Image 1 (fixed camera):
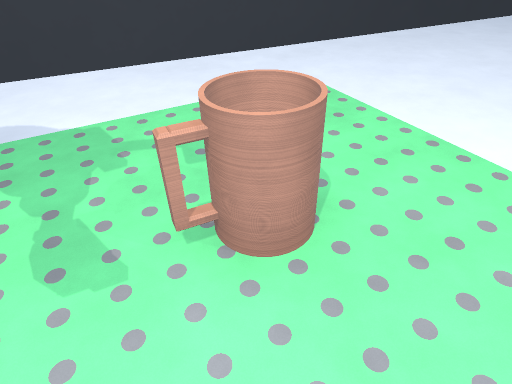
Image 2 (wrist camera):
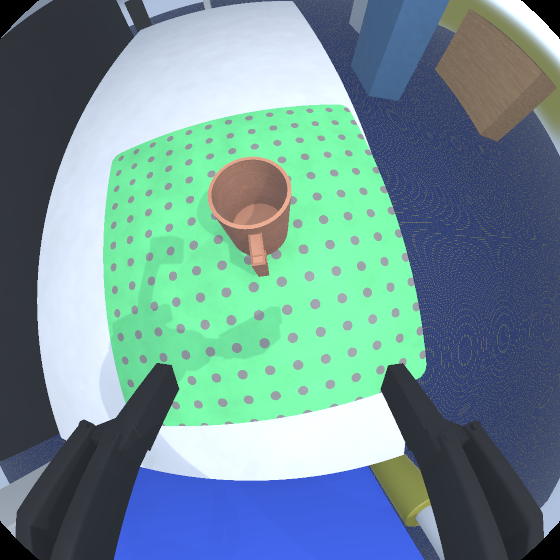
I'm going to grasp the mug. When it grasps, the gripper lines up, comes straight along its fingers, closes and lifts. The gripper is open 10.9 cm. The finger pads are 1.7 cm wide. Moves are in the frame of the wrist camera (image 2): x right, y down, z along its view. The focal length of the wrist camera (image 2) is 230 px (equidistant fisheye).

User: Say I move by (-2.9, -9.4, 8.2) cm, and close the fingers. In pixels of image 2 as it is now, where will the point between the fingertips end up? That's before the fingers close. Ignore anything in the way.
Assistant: (245, 227)

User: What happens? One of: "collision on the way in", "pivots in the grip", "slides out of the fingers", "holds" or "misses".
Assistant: slides out of the fingers

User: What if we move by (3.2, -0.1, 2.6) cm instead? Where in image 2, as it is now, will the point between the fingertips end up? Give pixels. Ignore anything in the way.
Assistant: (333, 362)

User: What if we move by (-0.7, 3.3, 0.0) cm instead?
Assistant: (266, 435)

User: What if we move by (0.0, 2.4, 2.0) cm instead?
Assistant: (279, 404)

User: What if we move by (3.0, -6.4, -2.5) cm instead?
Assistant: (363, 244)

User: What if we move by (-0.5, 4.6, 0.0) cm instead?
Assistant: (271, 451)

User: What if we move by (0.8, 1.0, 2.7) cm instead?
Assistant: (292, 379)

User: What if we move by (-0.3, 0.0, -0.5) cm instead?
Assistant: (272, 389)

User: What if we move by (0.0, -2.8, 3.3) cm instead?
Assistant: (279, 318)
